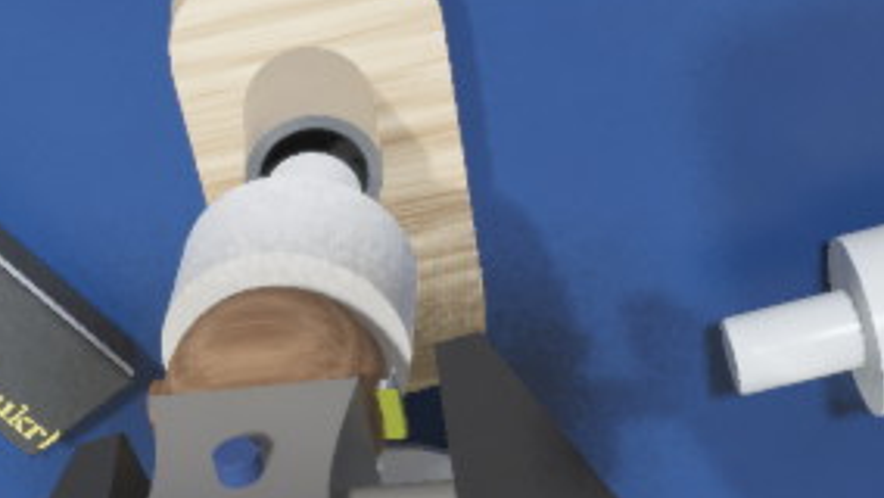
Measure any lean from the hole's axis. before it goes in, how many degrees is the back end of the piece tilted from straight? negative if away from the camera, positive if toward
-2°
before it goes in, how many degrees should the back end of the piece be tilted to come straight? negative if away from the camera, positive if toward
+2°
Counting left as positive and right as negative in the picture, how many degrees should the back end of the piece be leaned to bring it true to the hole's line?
-8°
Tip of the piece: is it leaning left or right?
Right.
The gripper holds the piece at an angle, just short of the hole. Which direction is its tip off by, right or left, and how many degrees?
Right, 8 degrees
